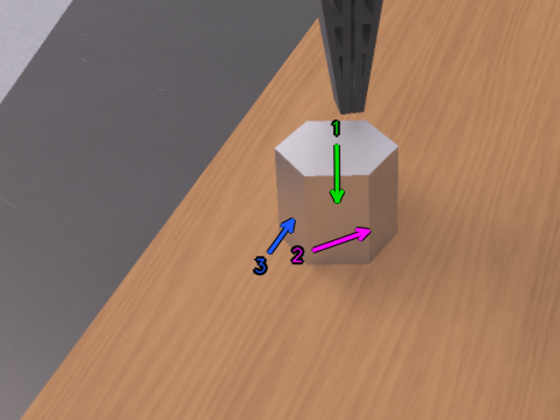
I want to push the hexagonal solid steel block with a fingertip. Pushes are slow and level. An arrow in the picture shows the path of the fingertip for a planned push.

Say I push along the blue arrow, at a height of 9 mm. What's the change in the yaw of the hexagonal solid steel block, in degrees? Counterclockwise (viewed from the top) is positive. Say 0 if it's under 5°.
-20
